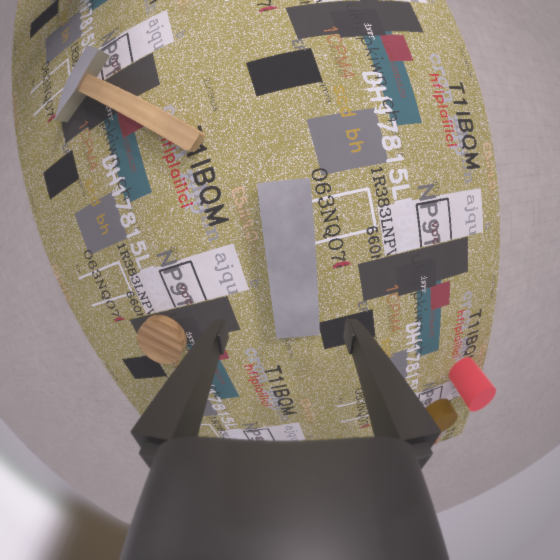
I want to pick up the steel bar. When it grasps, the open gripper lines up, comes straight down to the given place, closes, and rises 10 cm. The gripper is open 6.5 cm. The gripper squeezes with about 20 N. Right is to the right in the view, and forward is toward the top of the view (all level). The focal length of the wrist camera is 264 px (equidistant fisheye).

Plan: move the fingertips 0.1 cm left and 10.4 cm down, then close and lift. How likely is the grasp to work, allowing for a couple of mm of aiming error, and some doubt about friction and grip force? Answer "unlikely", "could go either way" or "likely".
could go either way

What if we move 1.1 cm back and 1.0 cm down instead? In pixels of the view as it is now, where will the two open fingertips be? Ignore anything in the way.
[232, 334] and [338, 333]

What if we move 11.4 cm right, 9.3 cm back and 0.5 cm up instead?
[388, 427] and [454, 414]
